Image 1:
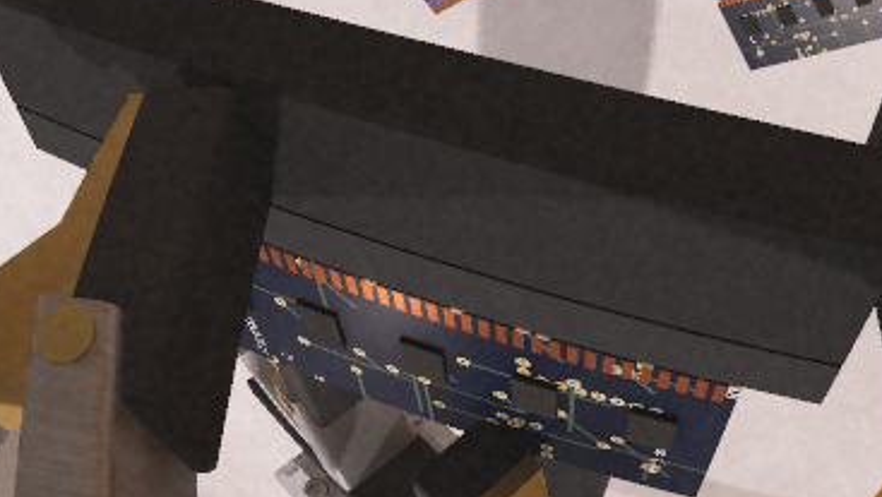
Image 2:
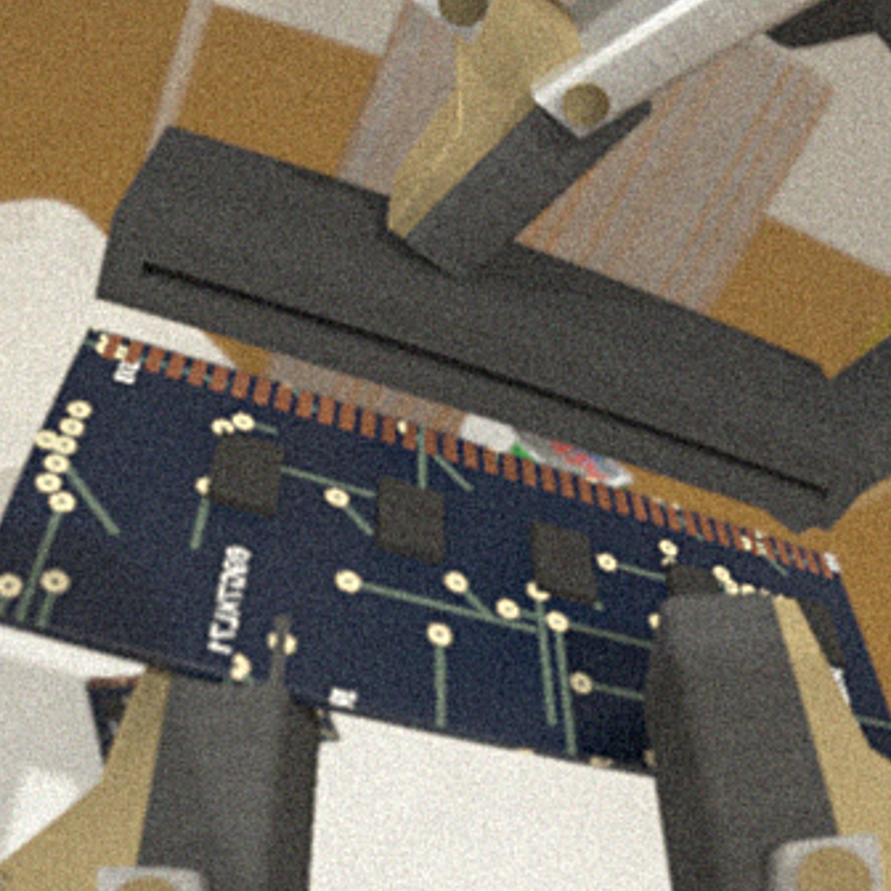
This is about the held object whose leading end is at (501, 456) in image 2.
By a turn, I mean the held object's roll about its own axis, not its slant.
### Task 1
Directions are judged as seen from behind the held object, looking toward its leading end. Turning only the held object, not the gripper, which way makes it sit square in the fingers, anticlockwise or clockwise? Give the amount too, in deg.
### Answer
Anticlockwise, 25.0°
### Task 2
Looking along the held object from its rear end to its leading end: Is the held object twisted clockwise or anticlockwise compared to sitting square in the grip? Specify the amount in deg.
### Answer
Clockwise, 25.0°
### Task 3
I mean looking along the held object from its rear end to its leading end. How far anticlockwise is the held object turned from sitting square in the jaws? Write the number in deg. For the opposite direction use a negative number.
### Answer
-25.0
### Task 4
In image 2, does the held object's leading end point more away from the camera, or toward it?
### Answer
Away
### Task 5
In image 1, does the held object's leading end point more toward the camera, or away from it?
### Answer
Toward
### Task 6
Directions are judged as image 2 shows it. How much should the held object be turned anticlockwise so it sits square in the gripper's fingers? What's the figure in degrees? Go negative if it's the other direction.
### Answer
25.0
